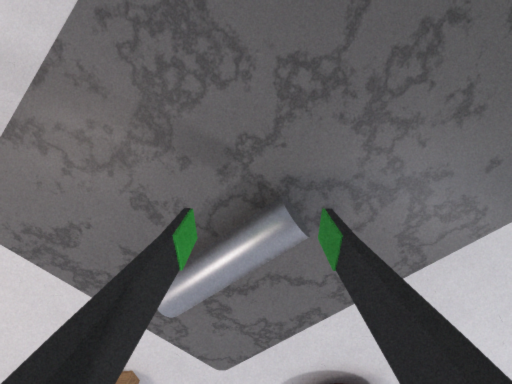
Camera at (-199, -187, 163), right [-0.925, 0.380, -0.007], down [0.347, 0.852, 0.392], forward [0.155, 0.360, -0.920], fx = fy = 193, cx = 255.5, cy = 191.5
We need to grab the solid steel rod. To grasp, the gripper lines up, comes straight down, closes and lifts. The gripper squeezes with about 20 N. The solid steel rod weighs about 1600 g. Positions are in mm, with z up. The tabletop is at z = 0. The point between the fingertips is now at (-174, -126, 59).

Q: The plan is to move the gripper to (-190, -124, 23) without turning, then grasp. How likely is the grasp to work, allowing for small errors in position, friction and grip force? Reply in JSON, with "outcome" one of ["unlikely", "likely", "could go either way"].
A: {"outcome": "unlikely"}
